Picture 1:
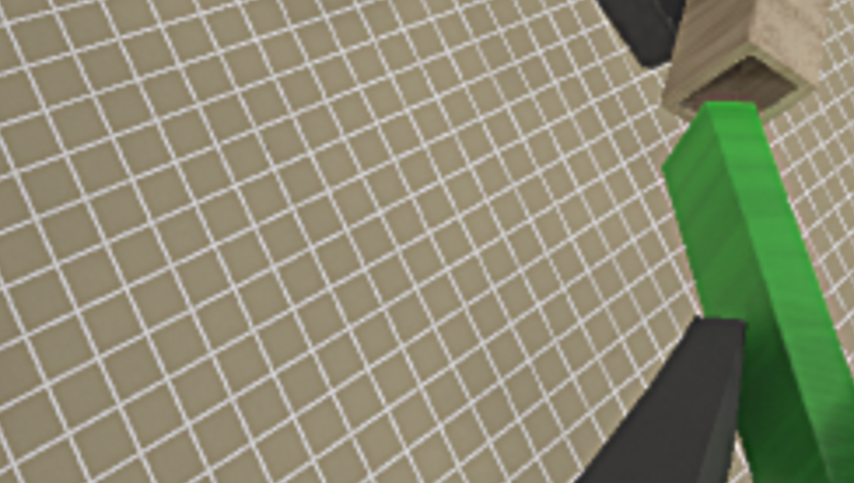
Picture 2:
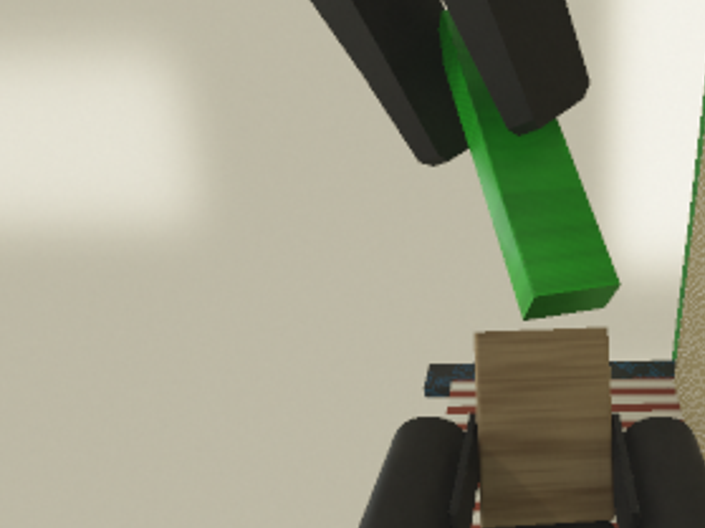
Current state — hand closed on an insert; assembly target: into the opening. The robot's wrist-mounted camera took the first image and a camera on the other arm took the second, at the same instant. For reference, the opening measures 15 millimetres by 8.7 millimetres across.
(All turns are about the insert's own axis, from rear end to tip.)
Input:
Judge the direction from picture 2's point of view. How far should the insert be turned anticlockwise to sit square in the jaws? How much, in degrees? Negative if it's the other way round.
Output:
-28
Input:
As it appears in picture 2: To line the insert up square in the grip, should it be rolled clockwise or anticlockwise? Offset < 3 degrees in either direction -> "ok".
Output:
Clockwise
